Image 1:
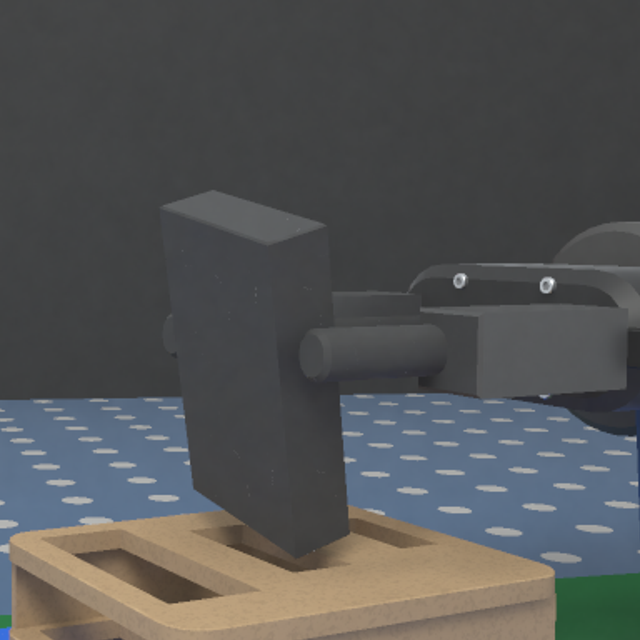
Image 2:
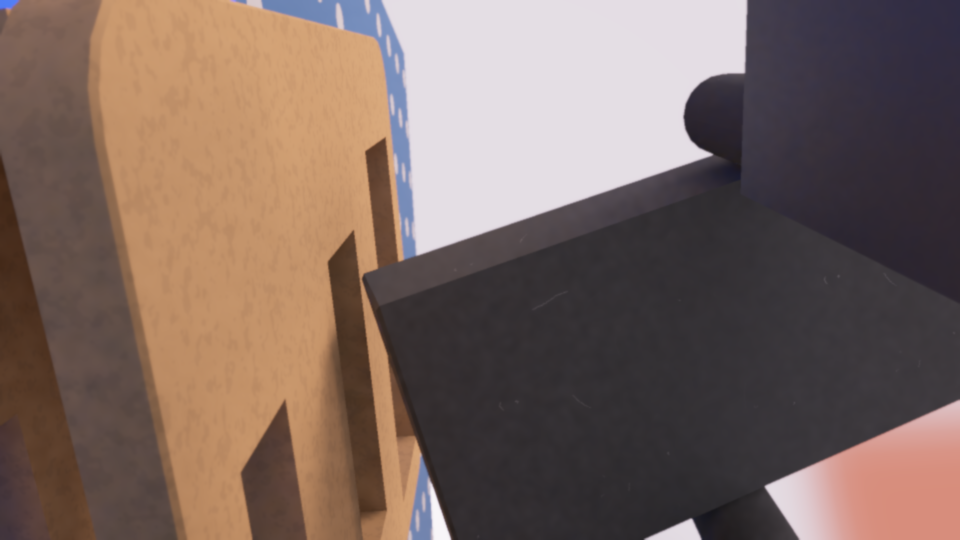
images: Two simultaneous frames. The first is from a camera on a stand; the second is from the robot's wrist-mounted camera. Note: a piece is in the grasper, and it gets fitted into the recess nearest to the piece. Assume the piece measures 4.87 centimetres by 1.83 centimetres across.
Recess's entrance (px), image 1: (265, 546)
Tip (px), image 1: (267, 512)
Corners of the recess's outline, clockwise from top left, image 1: (188, 530), (242, 524), (352, 564), (293, 572)
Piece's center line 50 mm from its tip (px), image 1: (252, 353)
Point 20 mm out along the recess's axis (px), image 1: (266, 476)
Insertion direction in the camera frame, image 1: [-0.01, 1.00, 0.05]
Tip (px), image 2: (418, 441)
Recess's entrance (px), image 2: (361, 404)
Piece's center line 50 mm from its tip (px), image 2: (714, 325)
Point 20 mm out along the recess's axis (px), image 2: (494, 397)
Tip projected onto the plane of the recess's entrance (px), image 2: (360, 444)
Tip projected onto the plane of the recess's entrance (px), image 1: (267, 541)
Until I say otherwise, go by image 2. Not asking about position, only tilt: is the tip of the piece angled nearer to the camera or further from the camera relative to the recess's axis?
Nearer
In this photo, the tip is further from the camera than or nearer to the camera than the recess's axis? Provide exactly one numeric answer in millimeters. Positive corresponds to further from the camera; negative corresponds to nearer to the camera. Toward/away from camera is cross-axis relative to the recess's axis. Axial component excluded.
-1.4
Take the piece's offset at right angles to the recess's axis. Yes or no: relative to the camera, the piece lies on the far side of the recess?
No
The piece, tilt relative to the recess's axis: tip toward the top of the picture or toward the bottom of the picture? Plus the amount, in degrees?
Down, 18°
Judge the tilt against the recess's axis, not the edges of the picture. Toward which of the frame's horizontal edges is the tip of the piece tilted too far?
Toward the bottom edge
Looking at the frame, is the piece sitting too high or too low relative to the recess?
Too low
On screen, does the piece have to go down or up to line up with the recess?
Up
